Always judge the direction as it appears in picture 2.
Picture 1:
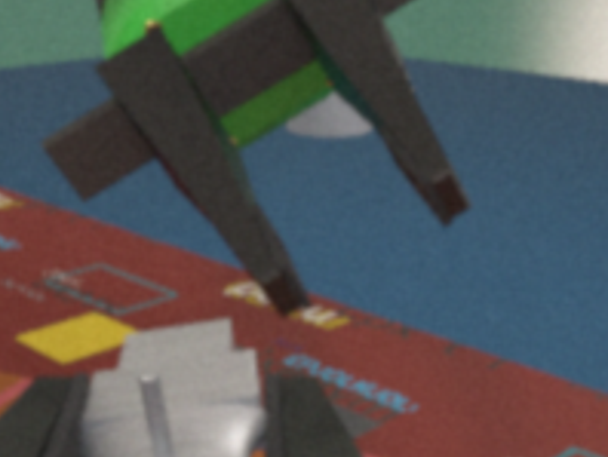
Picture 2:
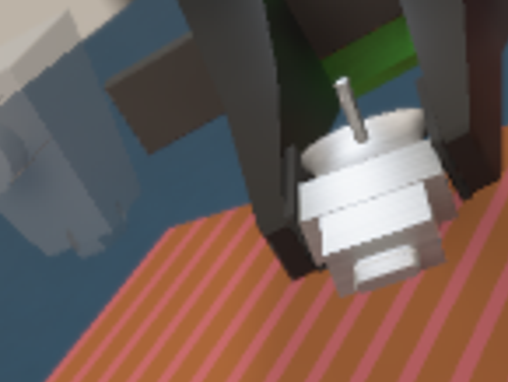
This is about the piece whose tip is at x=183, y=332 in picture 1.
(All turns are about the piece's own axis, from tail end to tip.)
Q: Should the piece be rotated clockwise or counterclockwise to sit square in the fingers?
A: Counterclockwise
